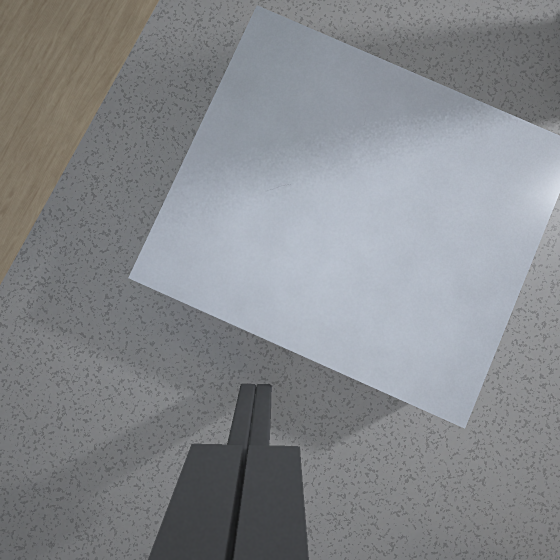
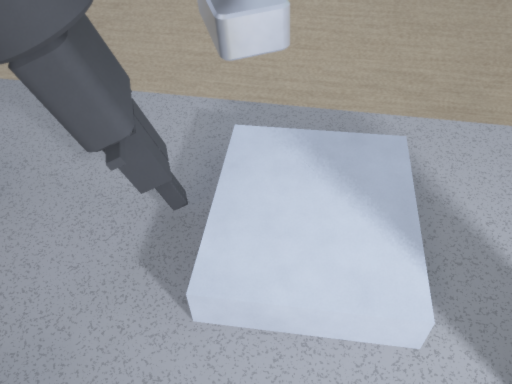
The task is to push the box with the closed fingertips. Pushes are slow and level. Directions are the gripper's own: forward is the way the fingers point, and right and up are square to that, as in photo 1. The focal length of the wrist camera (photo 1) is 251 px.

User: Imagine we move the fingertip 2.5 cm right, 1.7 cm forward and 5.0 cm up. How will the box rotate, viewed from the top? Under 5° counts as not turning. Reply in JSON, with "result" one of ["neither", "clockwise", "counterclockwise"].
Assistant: {"result": "neither"}

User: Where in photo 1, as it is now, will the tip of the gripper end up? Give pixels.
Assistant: [307, 290]

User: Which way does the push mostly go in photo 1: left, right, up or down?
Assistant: up
